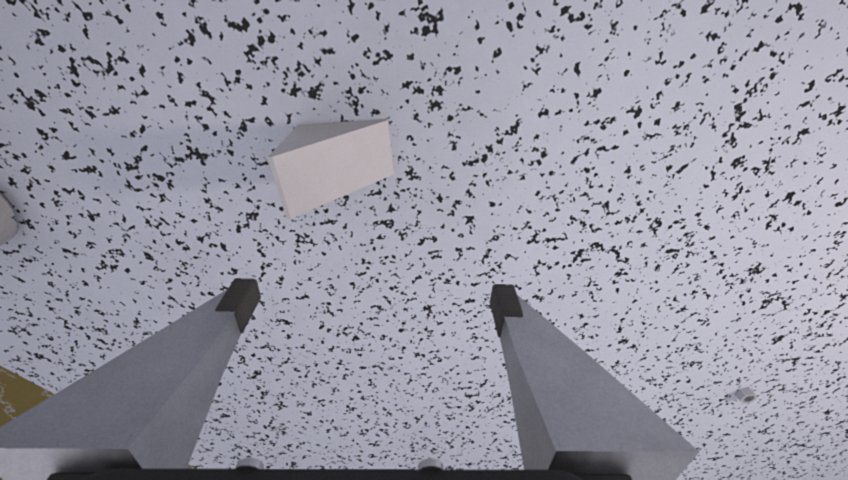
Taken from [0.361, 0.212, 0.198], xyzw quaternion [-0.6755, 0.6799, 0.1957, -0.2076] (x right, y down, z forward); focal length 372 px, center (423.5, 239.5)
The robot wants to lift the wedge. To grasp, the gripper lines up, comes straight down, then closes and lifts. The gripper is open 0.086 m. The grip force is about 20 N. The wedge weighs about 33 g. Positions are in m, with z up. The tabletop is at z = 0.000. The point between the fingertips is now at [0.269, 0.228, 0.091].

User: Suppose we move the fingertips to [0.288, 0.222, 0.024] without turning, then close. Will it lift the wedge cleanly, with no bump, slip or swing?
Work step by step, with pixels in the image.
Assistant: Open fingertips: [311, 170] and [484, 176]
Their height above the table: 0.024 m
Way in: a finger hits the wedge at [282, 197].
Answer: No.

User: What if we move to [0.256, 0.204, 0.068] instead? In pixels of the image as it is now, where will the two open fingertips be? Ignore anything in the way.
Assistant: [339, 274] and [532, 279]

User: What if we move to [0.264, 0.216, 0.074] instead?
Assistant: [305, 269] and [510, 274]
